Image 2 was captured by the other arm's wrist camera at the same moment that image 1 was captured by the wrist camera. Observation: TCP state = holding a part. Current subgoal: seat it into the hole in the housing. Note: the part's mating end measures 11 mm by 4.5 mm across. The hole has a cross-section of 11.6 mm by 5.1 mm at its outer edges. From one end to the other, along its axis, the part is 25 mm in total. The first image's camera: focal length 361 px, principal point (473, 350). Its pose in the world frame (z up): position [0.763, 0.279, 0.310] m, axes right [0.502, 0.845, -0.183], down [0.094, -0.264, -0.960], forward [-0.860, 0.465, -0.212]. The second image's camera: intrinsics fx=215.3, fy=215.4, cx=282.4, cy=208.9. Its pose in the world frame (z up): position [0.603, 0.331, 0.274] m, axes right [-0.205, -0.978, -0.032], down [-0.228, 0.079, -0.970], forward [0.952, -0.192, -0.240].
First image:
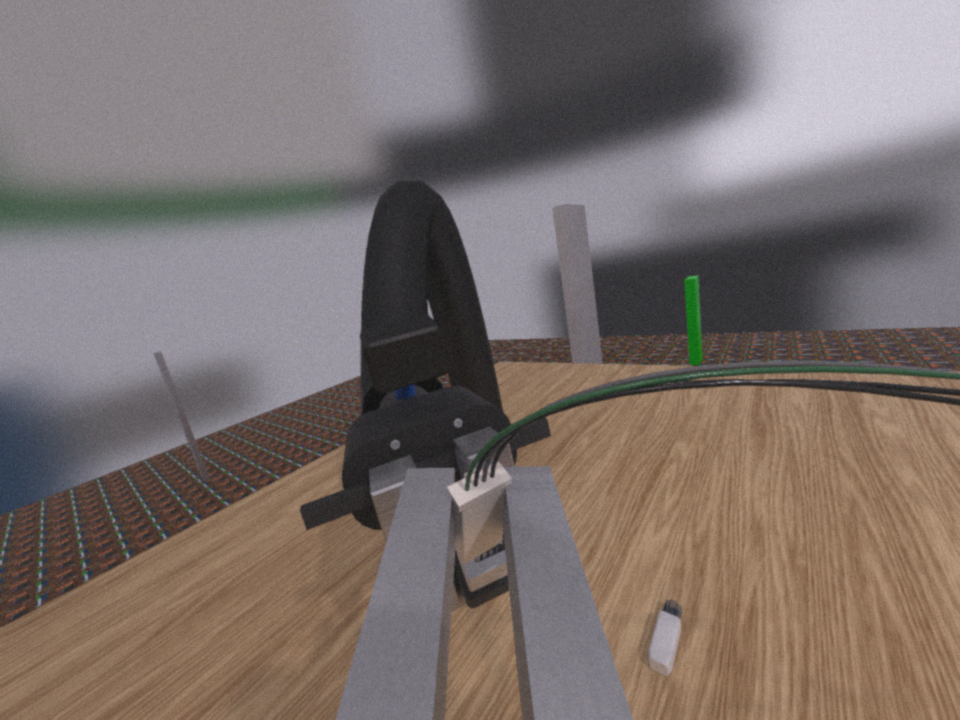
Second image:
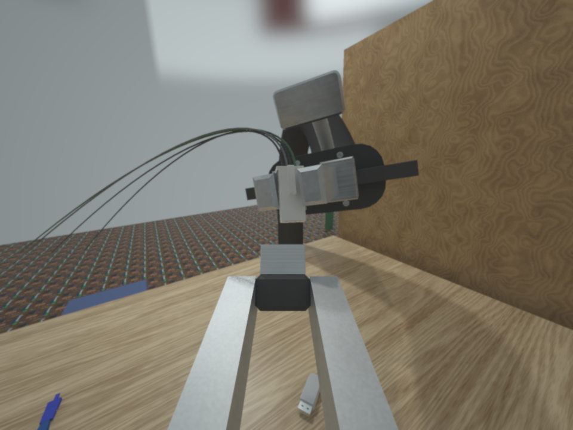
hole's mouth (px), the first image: (491, 545)
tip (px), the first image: (479, 545)
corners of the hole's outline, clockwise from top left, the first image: (468, 544), (506, 527), (514, 545), (475, 563)
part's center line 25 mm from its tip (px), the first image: (479, 483)
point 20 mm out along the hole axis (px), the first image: (492, 513)
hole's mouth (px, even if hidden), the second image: (282, 246)
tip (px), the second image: (293, 221)
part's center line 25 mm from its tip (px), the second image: (289, 168)
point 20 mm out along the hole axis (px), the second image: (282, 201)
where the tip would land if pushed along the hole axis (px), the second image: (293, 247)
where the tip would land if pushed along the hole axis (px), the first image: (479, 560)

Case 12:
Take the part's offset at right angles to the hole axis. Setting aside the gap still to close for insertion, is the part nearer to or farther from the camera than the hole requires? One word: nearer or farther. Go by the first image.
nearer

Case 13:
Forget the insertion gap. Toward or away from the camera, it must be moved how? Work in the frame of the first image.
Away from the camera

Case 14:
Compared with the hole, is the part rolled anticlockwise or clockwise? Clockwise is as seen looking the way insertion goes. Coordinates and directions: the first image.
anticlockwise

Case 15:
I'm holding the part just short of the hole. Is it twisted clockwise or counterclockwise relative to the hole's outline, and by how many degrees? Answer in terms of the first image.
Counterclockwise, 8 degrees.

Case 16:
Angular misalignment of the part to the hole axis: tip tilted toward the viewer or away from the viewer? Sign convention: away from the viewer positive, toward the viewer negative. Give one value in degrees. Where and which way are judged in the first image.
-7

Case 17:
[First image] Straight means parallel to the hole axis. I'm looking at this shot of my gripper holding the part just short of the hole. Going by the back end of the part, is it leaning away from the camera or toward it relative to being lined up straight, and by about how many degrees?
Away from the camera, 7°

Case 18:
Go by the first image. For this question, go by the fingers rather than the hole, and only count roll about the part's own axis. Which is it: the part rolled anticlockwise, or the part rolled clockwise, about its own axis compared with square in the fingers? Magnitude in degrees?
anticlockwise, 30 degrees

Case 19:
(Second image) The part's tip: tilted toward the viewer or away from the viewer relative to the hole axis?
away
